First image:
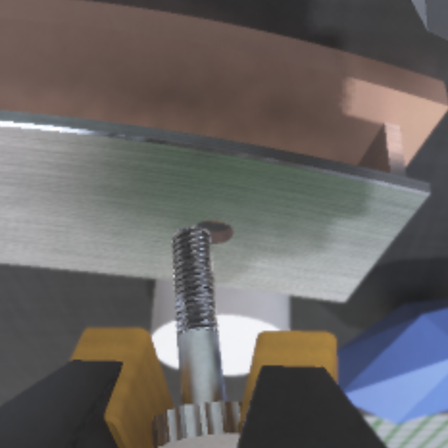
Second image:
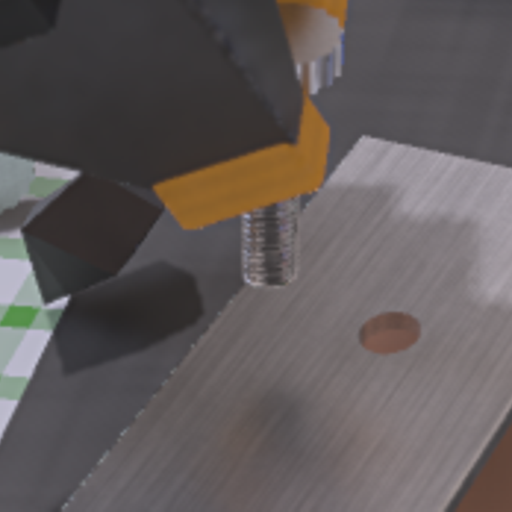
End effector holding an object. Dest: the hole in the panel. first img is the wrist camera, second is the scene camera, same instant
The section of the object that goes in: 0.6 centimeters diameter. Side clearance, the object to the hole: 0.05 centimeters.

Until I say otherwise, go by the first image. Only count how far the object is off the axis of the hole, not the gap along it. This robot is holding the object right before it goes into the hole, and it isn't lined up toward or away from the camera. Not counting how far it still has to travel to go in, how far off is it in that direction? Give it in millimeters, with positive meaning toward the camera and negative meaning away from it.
+11.7 mm
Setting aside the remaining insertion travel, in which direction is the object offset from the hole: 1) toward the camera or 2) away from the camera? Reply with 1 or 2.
1
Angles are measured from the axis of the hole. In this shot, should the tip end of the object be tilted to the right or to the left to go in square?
It should be tilted to the right.
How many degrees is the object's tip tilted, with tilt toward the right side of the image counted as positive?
-7°
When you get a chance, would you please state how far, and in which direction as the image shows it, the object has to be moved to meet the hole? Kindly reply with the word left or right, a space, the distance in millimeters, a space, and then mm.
right 3.4 mm
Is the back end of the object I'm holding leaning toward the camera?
No.
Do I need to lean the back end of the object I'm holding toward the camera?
Yes.
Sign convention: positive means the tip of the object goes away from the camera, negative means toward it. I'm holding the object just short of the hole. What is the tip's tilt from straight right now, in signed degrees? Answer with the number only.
-4
